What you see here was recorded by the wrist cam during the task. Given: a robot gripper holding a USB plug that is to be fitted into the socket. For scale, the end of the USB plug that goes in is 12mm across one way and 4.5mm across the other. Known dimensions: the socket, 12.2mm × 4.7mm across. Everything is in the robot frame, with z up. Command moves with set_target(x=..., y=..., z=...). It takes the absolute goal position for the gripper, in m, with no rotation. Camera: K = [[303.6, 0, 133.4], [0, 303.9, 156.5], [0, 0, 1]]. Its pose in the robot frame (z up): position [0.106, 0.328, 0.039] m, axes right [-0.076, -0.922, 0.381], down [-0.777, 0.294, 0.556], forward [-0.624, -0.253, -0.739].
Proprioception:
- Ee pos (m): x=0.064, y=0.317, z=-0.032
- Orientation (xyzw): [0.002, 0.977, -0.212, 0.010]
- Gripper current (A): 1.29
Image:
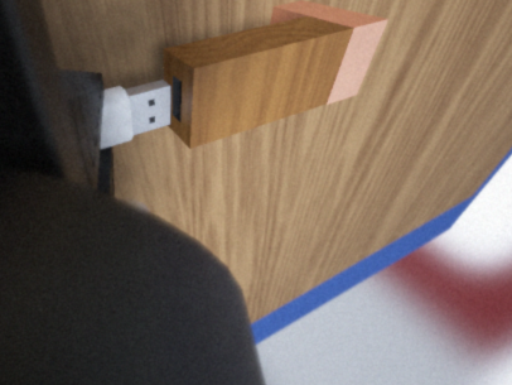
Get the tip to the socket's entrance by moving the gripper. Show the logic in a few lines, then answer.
Now at x=0.064, y=0.317, z=-0.032
Move by x=0.001, y=-0.002, z=0.002
x: 0.064 + 0.001 = 0.065
y: 0.317 - 0.002 = 0.315
z: -0.032 + 0.002 = -0.030
=> set_target(x=0.065, y=0.315, z=-0.030)
